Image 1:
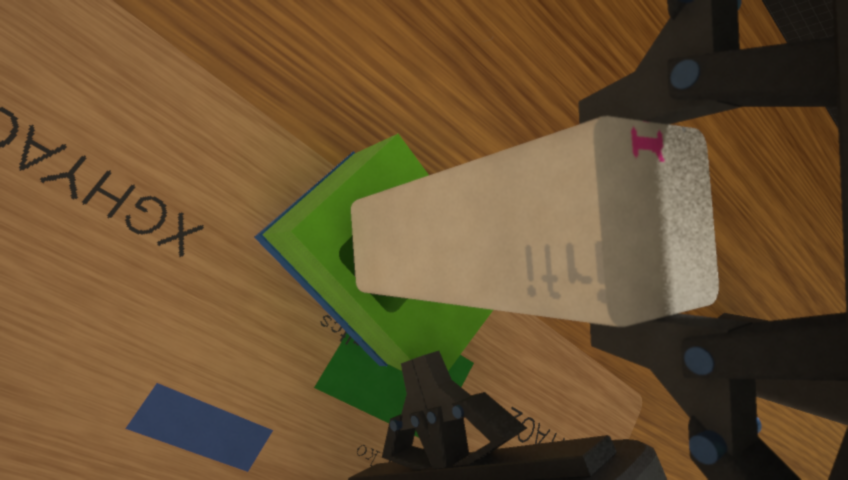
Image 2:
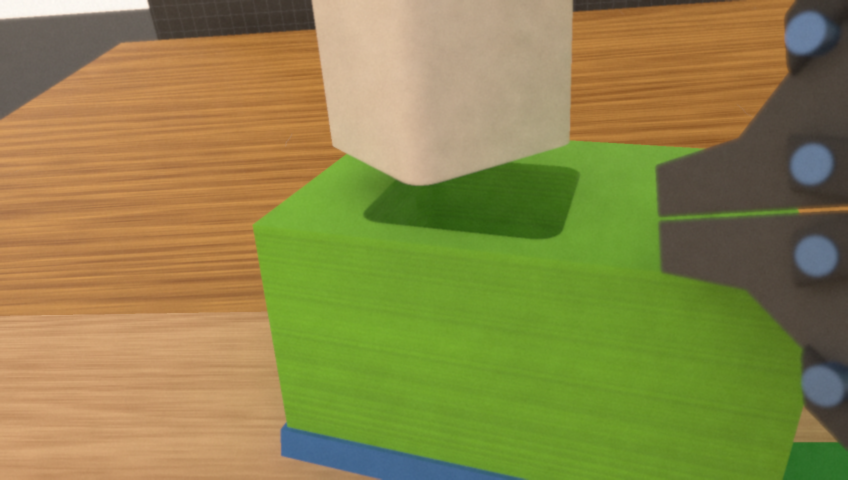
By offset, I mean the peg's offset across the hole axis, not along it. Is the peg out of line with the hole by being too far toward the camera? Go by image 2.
No
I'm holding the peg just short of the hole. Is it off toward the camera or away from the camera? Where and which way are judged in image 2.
It's off away from the camera.
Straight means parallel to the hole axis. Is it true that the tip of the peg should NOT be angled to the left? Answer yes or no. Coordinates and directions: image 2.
no
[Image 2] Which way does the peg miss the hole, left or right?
left
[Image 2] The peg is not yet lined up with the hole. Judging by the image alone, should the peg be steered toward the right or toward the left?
Toward the right
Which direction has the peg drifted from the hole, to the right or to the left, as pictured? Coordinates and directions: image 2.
It has drifted to the left.
